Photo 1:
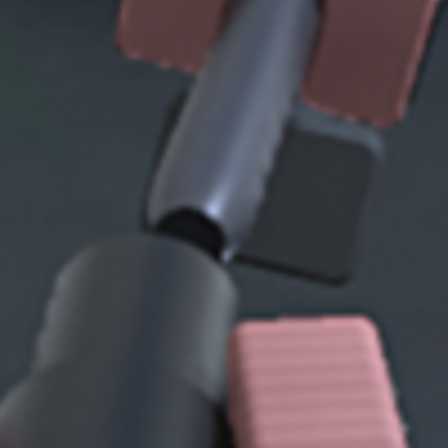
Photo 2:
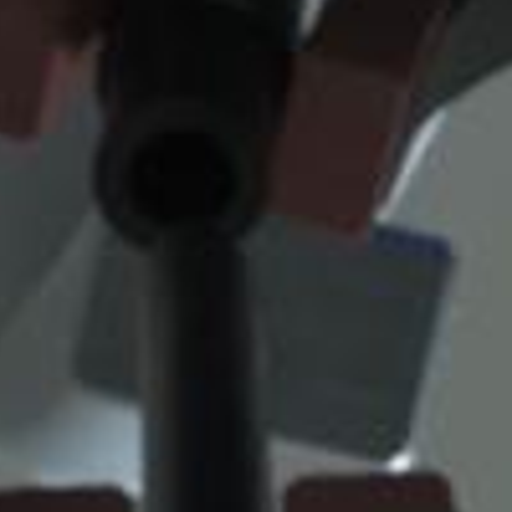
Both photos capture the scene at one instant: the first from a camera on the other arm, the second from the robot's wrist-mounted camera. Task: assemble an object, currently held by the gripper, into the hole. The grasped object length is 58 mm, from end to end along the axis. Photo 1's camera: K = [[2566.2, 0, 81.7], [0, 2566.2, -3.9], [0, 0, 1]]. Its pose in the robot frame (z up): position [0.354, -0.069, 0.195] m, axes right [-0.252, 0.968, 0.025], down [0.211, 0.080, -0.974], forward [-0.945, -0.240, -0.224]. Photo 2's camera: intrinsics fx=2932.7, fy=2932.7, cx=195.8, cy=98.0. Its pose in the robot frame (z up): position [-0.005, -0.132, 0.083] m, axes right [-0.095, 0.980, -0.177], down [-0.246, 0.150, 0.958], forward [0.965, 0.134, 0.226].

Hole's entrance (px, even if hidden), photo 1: x=145, y=320
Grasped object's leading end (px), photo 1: x=189, y=240
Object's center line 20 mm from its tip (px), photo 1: x=232, y=125
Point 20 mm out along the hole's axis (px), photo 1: x=174, y=184
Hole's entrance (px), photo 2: x=181, y=179
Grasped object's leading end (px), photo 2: x=196, y=253
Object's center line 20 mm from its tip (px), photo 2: x=203, y=393
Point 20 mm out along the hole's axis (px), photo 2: x=161, y=305
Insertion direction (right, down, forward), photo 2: [0.06, -0.39, 0.92]
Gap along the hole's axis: 11.8 mm
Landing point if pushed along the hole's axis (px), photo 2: x=206, y=182
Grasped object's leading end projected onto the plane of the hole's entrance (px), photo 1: x=173, y=324
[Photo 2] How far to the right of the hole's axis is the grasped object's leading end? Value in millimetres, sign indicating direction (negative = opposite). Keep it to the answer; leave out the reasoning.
1.8
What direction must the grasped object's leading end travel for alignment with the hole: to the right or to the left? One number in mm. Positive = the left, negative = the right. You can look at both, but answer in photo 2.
1.8
